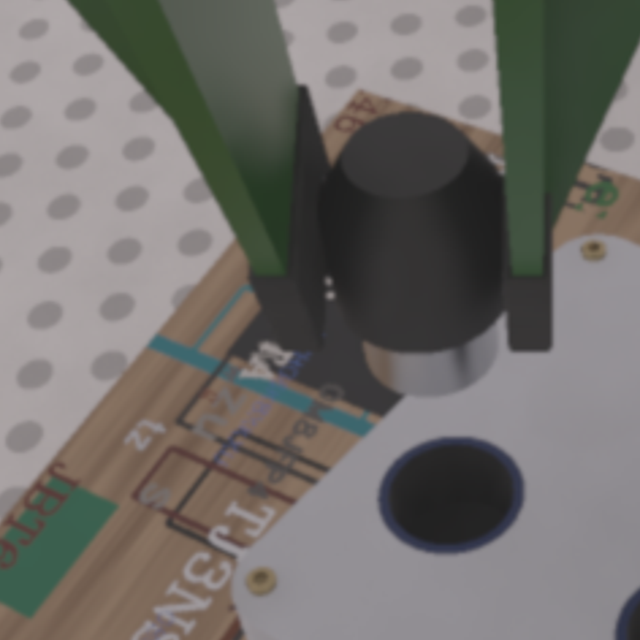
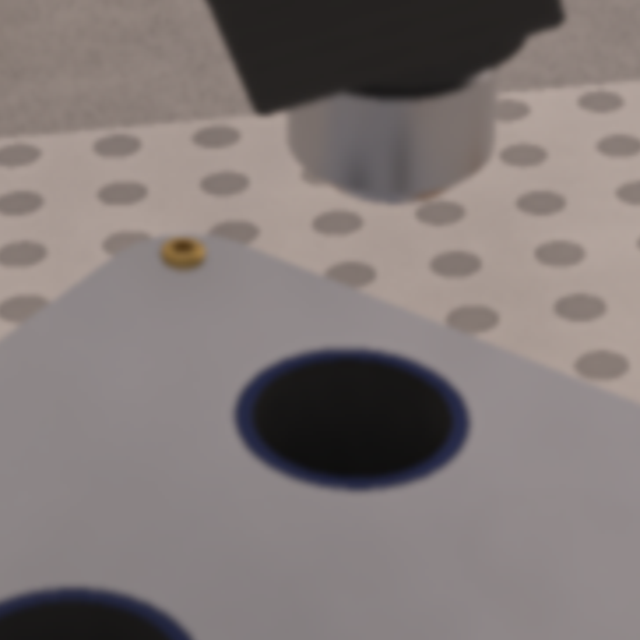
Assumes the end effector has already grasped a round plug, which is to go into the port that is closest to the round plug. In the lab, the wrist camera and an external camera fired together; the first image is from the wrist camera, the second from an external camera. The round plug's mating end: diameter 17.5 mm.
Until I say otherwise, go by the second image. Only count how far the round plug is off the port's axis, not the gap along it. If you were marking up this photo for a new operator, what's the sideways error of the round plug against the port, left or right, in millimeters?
Right, 2.2 mm
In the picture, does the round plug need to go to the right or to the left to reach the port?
It needs to go to the left.
